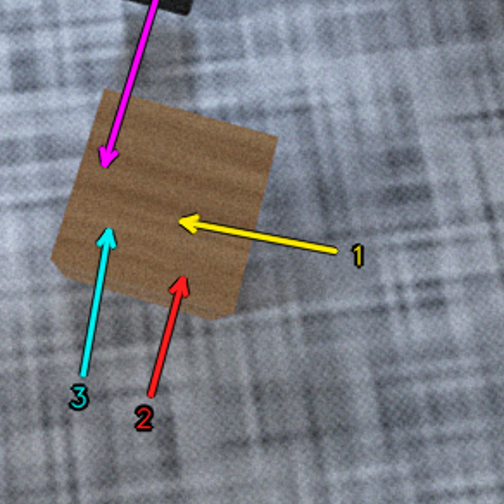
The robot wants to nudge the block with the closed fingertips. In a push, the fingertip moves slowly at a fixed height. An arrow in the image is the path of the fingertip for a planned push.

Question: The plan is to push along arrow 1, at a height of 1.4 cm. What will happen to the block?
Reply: It slides along with almost no turn.
